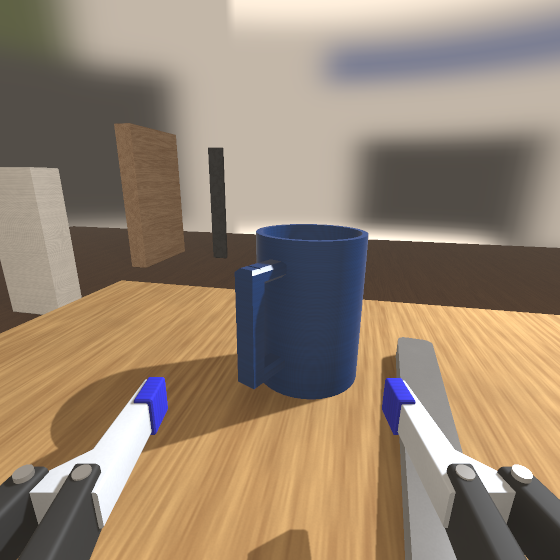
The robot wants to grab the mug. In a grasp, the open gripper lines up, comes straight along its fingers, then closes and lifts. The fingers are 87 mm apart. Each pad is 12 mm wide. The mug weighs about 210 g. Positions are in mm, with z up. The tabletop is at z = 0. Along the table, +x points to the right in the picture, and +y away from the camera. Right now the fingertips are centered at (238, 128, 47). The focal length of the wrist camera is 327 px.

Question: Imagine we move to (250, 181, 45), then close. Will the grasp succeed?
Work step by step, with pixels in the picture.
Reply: Open fingertips: (219, 336) and (374, 337)
Their height above the table: 45 mm
Way in: clear.
The fingers overlap it by 14 mm from their tips.
Width at the pads: 14 mm
Once gripped, the pads press on it head-on.
Weight: about 210 g
Center of mass: (303, 315)
The pads can hold that.
Answer: Yes.

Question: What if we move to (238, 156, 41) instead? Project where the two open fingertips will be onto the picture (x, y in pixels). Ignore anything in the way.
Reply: (187, 366) and (364, 367)

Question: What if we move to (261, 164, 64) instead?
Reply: (233, 317) and (409, 318)
